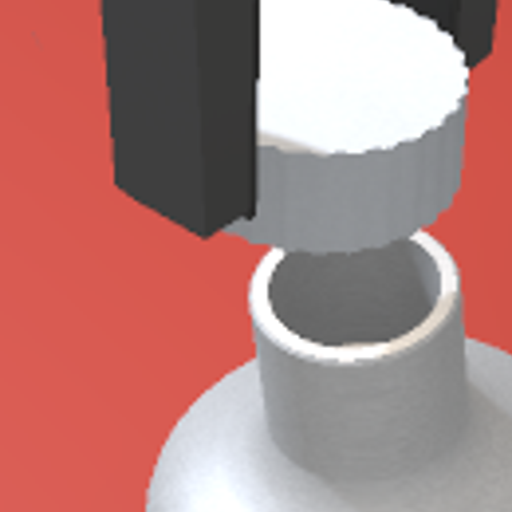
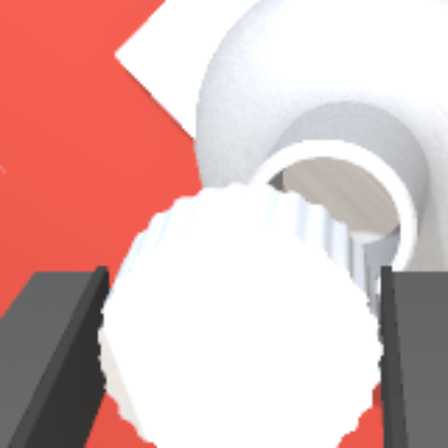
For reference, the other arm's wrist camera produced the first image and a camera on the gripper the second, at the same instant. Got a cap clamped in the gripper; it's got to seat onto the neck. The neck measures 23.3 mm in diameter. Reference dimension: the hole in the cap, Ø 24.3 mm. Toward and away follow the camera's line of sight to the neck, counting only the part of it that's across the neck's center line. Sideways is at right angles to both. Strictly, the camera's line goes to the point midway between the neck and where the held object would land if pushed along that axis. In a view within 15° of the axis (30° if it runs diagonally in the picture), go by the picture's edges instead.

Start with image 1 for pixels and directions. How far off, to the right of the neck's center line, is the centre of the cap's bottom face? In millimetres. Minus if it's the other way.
-2.6
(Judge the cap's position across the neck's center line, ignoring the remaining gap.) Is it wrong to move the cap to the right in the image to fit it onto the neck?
No
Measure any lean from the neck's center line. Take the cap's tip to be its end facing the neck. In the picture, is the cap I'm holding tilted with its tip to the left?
Yes
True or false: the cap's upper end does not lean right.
false
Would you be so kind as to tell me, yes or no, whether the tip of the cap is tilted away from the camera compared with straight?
No
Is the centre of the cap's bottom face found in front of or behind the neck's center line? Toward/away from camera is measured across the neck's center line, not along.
in front
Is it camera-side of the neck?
Yes.
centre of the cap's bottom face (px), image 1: (316, 166)
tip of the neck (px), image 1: (354, 286)
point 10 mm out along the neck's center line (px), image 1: (347, 219)
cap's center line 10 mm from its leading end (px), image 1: (319, 83)
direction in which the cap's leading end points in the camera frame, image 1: [-0.09, 0.73, 0.67]
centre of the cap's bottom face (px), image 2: (248, 307)
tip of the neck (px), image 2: (327, 228)
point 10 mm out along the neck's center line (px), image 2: (313, 257)
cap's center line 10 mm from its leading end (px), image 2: (241, 348)
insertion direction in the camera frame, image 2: [0.15, -0.42, 0.90]
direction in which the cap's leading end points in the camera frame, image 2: [0.00, -0.44, 0.90]
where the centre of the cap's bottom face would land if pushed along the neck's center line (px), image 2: (287, 236)
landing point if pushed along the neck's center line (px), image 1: (334, 319)
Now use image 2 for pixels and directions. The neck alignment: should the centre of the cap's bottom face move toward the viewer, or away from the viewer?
toward
